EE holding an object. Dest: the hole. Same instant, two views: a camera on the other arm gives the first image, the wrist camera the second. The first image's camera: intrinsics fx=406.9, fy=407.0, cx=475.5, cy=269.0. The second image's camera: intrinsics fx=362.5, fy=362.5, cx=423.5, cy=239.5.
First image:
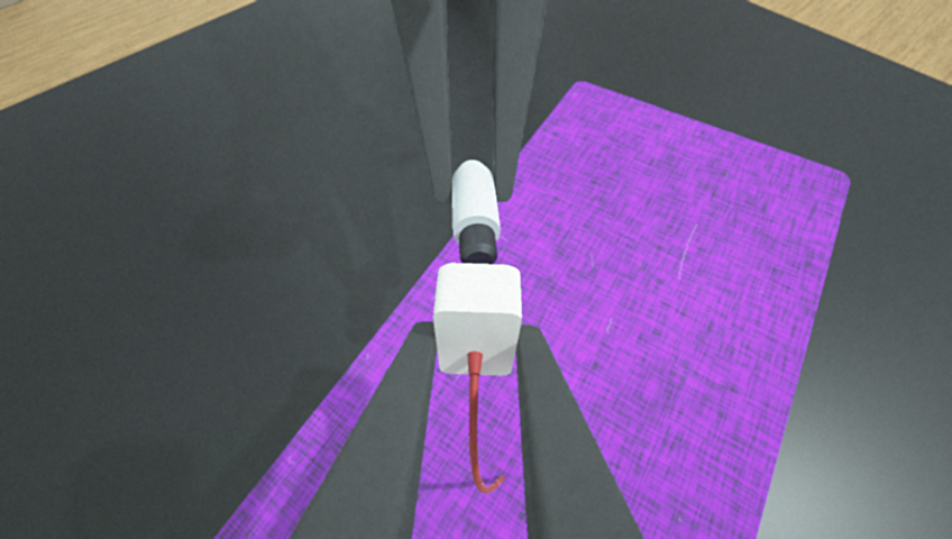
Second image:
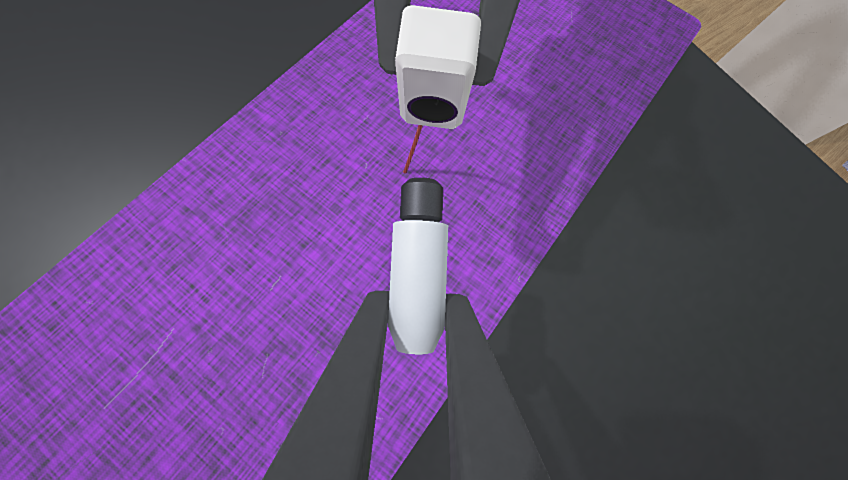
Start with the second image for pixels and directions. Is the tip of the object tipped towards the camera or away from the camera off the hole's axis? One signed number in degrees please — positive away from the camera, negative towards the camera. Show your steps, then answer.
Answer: If it were straight, the object would be seen about 72° from end-on
It's seen about 75° from end-on
Its rear end leans 75 - 72 = 3° away from the camera, so its tip points towards the camera
So: -3

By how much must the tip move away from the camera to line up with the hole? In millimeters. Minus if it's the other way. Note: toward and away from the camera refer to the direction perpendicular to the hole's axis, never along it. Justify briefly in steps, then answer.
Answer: The second image: tip at (422, 181), hole at (432, 110)
The first image: tip at (479, 261), hole at (476, 305)
Let g be the gap along the axis, d the offset away from the second image's camera, and s the offset to the right in the second image
s ≈ -0.1 mm
In the second image it looks 21.5 mm out along the axis: 0.88 g + 0.48 d = 21.5
In the first image it looks 15.5 mm out along the axis: 0.83 g - 0.55 d - 0.02 s = 15.5
Solving: g = 21.8 mm, d = 4.8 mm
So: -4.8
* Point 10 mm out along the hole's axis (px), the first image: (477, 279)
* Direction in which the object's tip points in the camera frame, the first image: [0.06, 0.75, -0.66]
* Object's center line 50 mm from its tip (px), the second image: (415, 342)
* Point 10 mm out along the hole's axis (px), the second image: (428, 140)
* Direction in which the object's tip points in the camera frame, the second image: [0.04, -0.99, 0.11]
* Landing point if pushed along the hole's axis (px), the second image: (431, 117)
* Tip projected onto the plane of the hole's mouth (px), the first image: (477, 314)
